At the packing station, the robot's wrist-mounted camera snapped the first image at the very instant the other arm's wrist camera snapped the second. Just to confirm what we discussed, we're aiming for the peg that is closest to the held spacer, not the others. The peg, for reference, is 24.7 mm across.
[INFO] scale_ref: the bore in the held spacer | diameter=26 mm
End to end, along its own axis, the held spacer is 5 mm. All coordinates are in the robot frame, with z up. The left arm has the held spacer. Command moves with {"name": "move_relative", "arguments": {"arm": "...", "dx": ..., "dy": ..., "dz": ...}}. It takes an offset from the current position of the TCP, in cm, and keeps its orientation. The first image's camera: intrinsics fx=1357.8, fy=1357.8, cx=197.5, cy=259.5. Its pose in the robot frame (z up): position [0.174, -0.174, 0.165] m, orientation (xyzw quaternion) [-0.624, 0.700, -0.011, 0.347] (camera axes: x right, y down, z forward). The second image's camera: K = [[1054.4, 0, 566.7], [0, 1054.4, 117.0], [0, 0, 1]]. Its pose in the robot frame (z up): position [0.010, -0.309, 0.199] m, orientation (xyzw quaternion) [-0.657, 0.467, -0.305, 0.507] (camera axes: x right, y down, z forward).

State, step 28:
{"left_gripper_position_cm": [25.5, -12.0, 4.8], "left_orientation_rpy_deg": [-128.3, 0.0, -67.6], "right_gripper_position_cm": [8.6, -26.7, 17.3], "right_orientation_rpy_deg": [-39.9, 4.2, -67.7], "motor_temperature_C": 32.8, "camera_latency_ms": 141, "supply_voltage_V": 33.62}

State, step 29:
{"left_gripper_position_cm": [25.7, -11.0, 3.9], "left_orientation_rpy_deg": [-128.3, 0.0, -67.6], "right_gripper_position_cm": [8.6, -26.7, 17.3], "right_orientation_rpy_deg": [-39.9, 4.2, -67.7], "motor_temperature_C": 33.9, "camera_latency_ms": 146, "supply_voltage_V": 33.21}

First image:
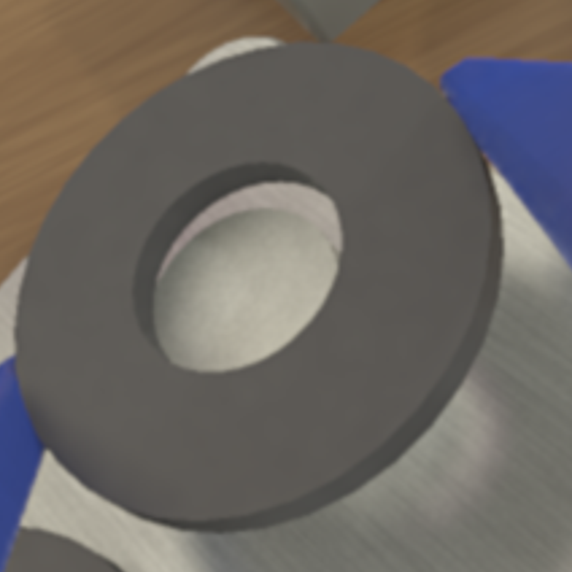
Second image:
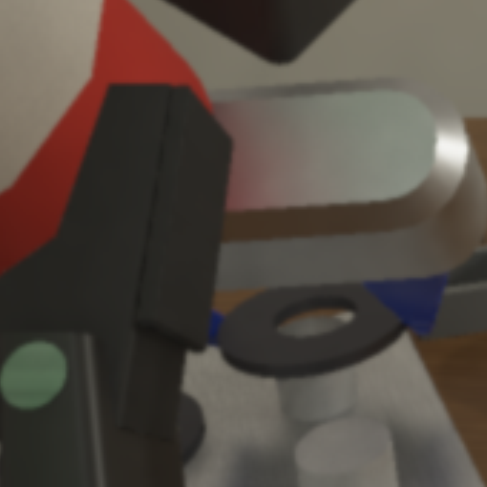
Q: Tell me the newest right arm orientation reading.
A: [-39.9, 4.2, -67.7]
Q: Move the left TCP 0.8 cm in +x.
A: {"name": "move_relative", "arguments": {"arm": "left", "dx": 0.8, "dy": 0.0, "dz": 0.0}}
